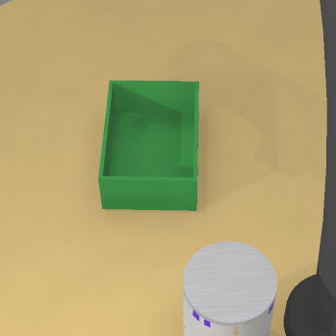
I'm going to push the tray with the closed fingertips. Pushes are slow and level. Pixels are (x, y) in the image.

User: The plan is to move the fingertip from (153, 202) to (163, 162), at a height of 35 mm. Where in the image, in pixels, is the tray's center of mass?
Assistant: (152, 147)

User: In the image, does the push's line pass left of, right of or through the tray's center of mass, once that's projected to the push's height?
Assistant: Right of it

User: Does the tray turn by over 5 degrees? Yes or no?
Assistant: Yes
